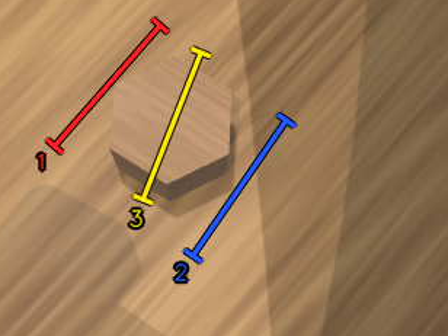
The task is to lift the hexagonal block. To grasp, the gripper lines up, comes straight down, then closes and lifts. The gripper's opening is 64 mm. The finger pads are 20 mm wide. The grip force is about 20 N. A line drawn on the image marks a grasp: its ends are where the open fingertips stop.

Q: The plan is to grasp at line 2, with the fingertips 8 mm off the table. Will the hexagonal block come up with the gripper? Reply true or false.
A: false
